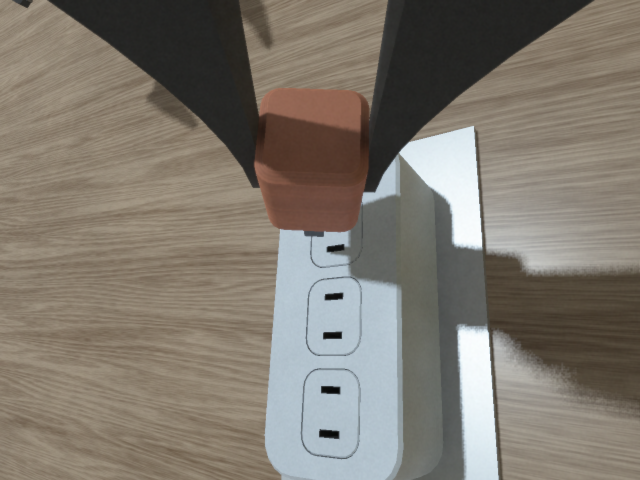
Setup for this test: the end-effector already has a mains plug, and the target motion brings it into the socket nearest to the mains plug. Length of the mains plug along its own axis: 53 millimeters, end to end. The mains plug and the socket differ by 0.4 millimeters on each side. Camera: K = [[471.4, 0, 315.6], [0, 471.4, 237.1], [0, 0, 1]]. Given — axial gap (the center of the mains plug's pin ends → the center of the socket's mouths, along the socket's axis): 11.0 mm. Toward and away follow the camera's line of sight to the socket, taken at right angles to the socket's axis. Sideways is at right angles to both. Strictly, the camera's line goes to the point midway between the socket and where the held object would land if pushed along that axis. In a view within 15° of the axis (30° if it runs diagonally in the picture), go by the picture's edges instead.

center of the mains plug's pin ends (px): (315, 216)
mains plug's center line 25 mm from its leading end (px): (314, 183)
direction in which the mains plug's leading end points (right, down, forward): [0.01, 0.33, 0.94]
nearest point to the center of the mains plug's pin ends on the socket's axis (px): (319, 220)
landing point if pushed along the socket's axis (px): (331, 227)
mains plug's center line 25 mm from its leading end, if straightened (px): (269, 188)
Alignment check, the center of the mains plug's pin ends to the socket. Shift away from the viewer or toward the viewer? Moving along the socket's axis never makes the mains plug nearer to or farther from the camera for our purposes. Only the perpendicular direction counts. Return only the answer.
toward
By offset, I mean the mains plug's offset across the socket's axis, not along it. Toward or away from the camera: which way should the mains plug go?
Toward the camera
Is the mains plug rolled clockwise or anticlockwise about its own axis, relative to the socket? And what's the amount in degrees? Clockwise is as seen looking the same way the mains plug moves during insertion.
0 degrees
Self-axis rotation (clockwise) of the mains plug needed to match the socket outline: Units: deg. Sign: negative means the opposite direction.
0
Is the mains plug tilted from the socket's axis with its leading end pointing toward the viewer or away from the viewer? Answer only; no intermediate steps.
away
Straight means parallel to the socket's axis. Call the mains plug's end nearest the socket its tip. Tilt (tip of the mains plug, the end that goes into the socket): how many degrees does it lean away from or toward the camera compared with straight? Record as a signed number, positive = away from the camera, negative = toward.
26°
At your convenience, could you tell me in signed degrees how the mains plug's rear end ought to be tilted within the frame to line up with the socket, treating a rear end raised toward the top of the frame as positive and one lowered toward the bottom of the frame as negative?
-18°
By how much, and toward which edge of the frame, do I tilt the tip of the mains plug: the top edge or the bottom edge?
18° toward the top edge
